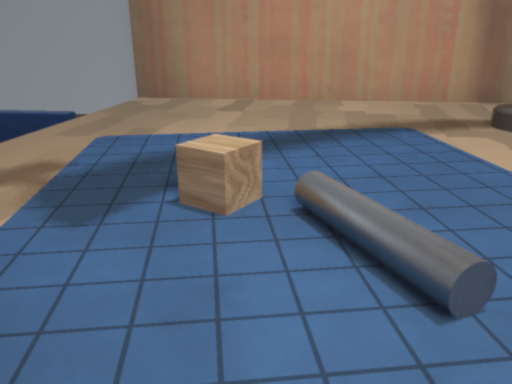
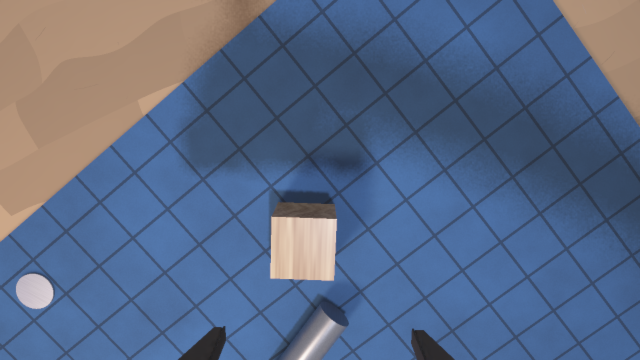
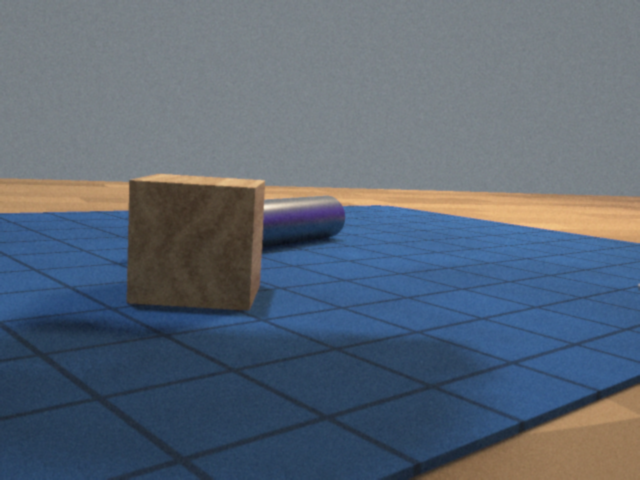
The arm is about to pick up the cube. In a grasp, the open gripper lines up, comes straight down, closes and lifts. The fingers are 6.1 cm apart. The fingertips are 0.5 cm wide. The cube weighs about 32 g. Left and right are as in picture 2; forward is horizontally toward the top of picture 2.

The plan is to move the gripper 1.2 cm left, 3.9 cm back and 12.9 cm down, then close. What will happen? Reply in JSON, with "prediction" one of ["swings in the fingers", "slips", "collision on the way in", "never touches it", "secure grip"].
{"prediction": "never touches it"}

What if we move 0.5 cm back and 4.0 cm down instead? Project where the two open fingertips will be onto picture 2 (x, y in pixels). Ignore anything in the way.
(247, 293) and (391, 295)

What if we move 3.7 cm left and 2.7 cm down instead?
(147, 296) and (303, 298)

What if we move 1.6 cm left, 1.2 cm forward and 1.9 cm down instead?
(191, 275) and (357, 277)

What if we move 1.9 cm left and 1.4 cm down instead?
(182, 313) and (351, 315)

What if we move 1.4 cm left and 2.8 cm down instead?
(204, 295) and (359, 297)

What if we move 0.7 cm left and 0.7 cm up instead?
(198, 345) and (394, 348)
